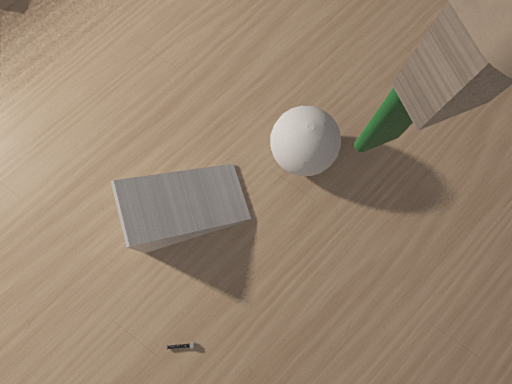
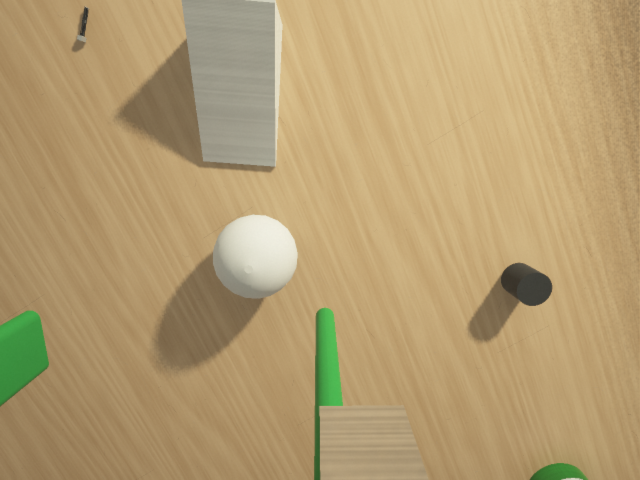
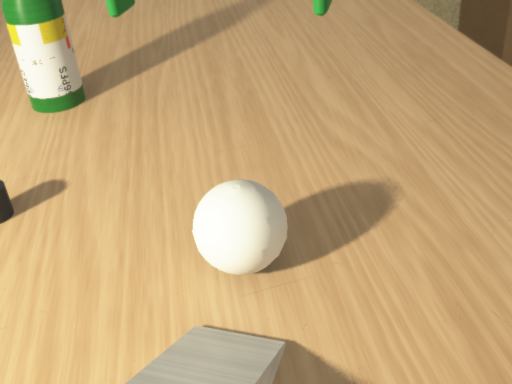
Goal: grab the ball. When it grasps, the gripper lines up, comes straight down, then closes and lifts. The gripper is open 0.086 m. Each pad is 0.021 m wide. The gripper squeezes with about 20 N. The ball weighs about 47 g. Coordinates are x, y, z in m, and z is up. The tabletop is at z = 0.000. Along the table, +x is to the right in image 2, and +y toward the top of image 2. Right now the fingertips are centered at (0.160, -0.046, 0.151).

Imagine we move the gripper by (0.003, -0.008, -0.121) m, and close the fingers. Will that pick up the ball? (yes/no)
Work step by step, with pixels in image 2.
Open fingertips: (186, 258) and (322, 257)
Their height above the table: 0.030 m
Way in: clear.
The fingers overlap it by 0.024 m from their tips.
Width at the pads: 0.051 m
Once gripped, the pads press on it about 10° from head-on.
Weight: about 47 g
Center of mass: (255, 256), 0.000 m horizontally from the middle of where it's gripped
The pads can hold that.
Answer: yes

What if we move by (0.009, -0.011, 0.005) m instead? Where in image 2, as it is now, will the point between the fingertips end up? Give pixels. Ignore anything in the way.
(207, 378)
